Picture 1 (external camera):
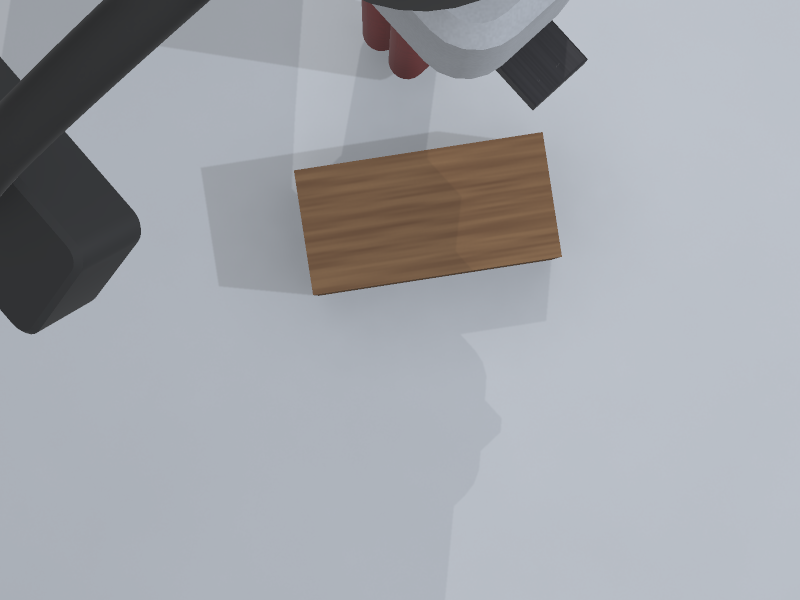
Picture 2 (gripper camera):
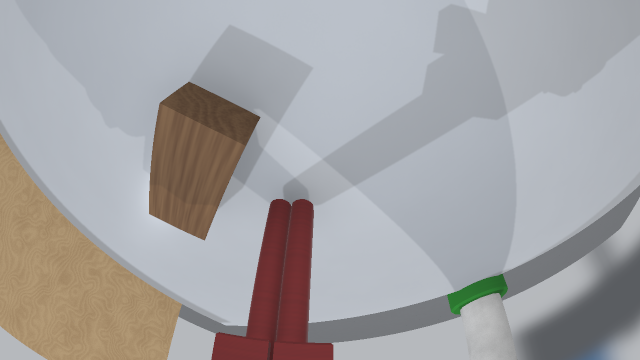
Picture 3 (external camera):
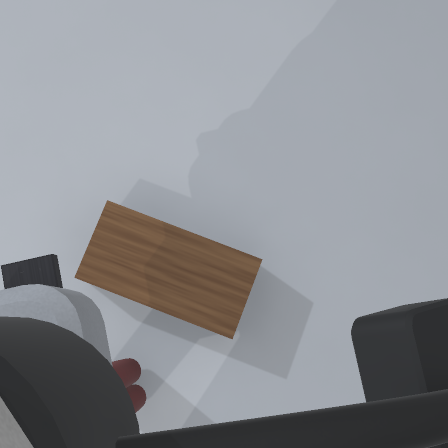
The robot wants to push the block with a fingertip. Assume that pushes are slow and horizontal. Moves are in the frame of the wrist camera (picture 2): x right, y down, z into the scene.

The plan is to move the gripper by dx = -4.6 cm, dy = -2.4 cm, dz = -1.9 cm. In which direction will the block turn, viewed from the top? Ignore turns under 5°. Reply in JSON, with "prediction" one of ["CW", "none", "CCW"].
{"prediction": "none"}

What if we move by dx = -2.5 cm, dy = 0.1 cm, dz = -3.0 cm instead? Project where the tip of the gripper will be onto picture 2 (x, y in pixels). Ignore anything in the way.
[236, 216]
